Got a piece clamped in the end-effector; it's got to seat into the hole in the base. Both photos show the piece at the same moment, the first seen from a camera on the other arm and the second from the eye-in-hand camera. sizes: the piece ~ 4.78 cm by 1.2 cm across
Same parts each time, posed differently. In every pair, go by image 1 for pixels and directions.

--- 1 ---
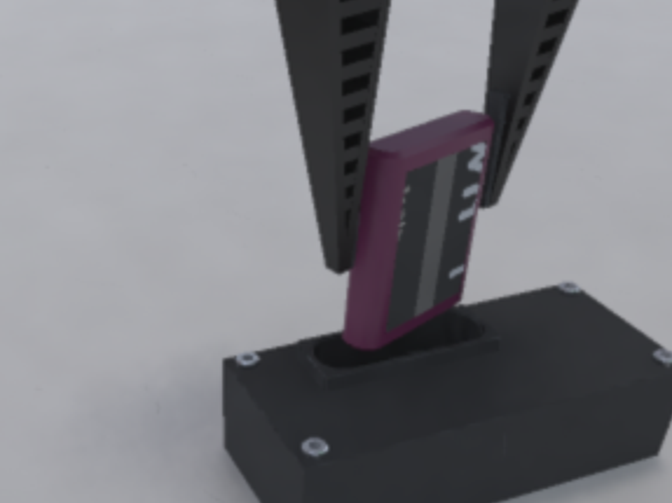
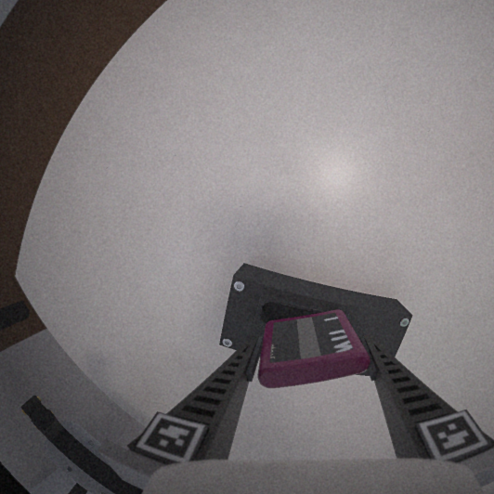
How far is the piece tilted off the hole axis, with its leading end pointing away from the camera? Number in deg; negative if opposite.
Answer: -3
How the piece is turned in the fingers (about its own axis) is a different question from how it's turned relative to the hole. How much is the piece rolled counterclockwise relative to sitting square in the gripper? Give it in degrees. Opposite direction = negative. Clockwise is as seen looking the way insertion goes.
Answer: 8
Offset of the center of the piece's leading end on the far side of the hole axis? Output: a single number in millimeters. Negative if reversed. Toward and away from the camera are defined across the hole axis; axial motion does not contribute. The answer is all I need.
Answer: 2

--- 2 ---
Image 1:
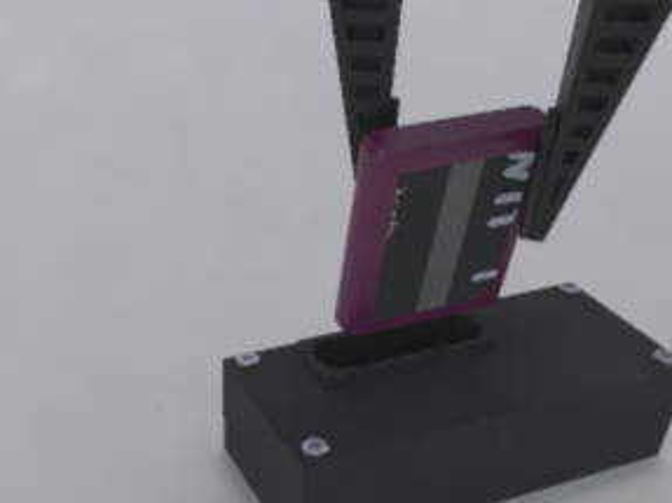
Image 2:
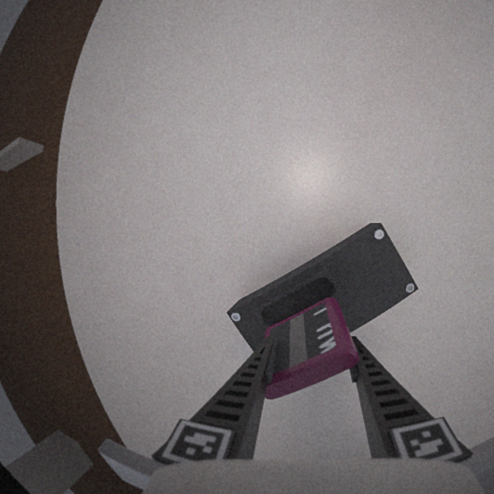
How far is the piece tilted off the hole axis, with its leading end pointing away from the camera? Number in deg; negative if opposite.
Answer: 9
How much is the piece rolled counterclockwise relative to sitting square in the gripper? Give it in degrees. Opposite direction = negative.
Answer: 29
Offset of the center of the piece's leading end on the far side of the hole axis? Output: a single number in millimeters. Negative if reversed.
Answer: -6

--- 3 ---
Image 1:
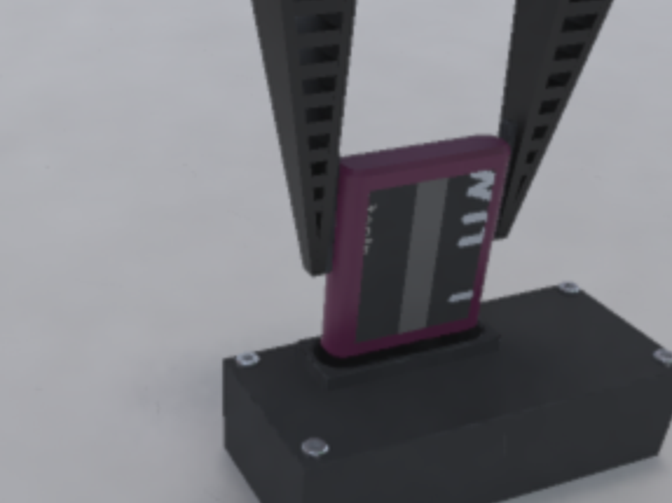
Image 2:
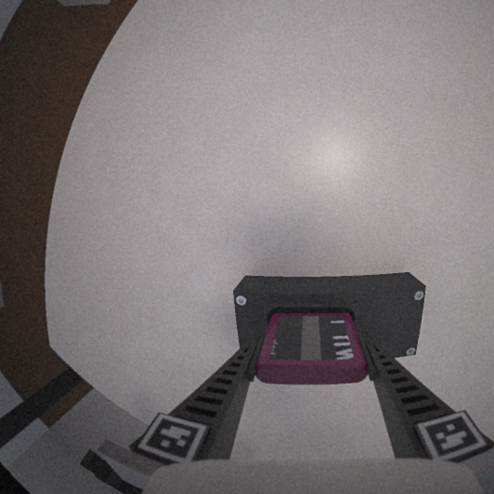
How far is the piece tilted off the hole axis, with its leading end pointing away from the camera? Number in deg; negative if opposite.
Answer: 0
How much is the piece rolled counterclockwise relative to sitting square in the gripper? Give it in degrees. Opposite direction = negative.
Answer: 0
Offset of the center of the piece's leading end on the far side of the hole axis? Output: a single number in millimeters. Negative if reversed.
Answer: 0

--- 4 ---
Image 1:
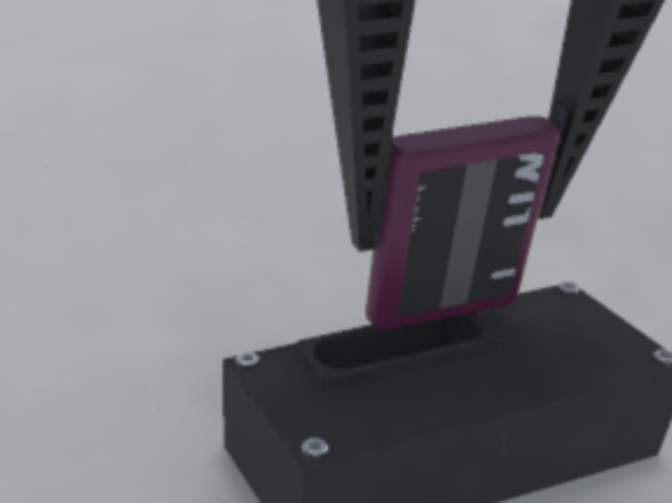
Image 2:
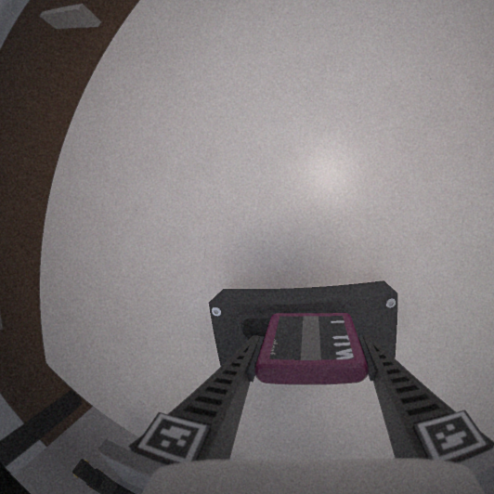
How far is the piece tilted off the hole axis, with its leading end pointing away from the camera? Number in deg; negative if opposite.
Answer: 4
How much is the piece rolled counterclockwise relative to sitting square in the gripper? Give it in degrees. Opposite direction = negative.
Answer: 0
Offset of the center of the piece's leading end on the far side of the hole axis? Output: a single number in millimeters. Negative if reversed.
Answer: 15
